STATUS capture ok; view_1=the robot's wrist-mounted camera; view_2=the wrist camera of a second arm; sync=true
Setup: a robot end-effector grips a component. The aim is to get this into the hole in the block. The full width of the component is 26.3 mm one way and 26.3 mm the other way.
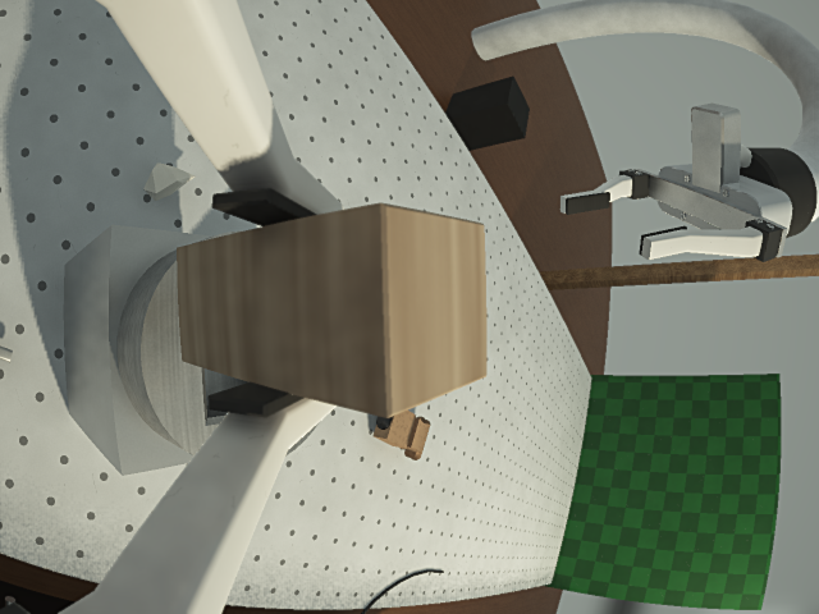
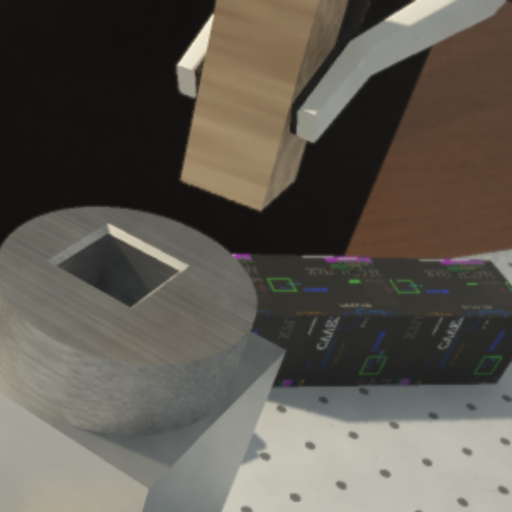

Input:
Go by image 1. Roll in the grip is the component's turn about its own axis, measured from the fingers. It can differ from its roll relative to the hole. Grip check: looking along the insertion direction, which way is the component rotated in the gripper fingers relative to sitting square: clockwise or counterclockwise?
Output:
Counterclockwise

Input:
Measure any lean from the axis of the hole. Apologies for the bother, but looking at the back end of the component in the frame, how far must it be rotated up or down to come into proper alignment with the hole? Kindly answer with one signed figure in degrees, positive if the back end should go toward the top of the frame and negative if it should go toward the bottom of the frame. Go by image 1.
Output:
+2.9°

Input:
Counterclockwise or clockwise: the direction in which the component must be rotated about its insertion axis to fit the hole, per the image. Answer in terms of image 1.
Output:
clockwise

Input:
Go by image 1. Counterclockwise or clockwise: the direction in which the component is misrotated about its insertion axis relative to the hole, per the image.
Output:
counterclockwise

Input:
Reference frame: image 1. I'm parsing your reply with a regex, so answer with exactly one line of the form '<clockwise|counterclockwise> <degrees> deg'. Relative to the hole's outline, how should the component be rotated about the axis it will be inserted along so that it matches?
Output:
clockwise 4.1 deg

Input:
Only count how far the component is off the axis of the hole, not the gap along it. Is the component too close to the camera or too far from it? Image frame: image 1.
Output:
Too close

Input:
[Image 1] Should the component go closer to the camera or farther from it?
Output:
Farther

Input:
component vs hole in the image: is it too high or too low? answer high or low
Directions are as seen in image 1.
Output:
high

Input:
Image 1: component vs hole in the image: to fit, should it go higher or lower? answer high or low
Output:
low
